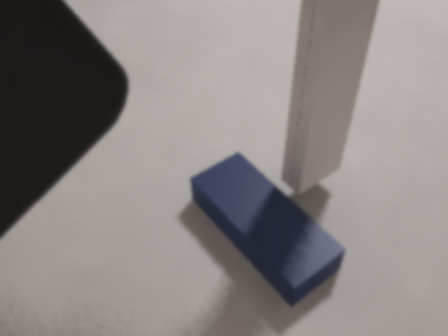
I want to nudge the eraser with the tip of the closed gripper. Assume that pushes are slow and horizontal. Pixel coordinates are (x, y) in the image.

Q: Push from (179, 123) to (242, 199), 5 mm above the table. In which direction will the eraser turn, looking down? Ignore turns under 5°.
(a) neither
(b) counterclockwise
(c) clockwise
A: a

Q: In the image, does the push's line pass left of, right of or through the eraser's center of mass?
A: Through it

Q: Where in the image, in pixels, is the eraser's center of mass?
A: (262, 222)

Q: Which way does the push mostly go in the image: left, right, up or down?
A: down
